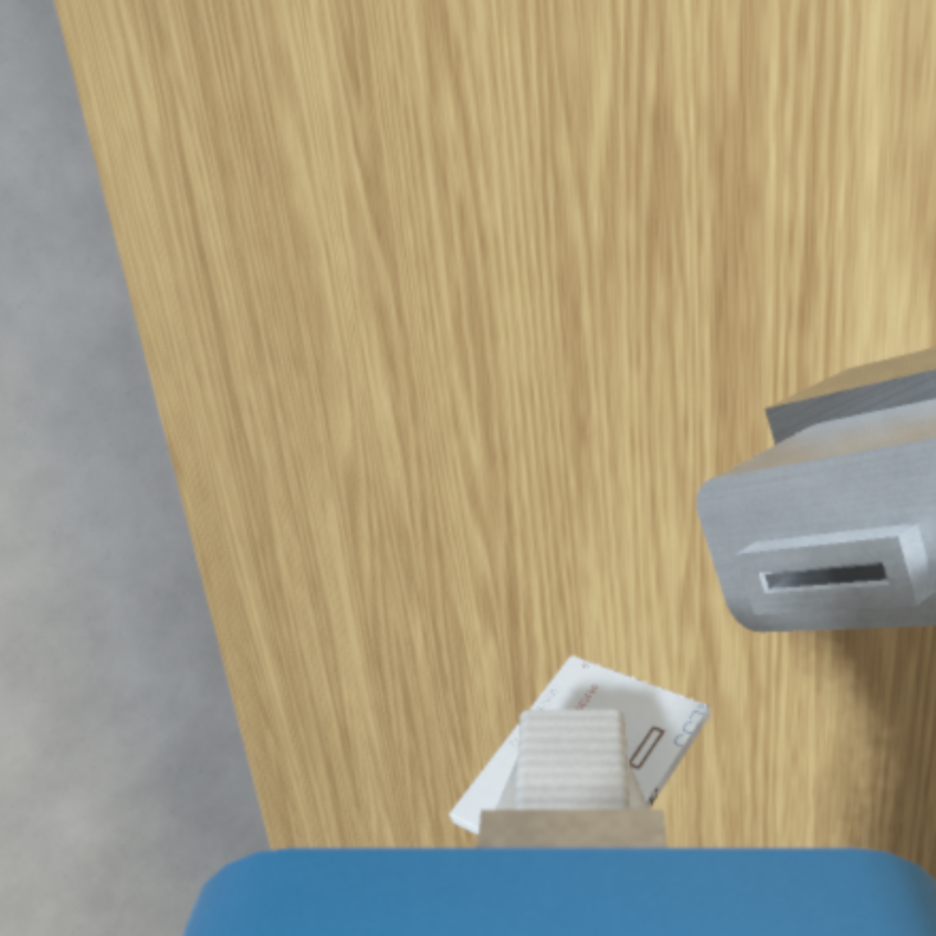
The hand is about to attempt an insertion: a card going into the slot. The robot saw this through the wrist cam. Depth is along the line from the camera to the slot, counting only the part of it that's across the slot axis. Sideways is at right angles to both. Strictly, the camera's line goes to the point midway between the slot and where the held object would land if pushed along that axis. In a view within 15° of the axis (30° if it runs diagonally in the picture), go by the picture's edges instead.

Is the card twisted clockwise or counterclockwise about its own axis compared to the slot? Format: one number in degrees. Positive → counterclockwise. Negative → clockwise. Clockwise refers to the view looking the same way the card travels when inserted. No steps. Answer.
-26
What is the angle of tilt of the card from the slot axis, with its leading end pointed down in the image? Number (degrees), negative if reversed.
-18
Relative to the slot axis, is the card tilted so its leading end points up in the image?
Yes
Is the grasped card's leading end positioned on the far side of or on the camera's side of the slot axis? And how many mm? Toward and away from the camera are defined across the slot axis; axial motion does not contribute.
1.7 mm to the far side
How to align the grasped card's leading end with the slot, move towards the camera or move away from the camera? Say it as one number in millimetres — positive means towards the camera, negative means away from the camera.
1.7
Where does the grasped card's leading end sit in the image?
(639, 683)
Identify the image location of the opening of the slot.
(821, 578)
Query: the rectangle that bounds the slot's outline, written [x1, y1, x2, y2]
[762, 565, 885, 590]
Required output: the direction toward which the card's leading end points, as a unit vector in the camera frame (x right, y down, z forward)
[0.53, -0.67, 0.51]
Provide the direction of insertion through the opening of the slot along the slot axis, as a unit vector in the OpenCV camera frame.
[0.68, -0.39, 0.62]
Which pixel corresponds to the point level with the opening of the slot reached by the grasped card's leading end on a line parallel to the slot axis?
(806, 571)
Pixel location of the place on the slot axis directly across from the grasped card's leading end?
(654, 693)
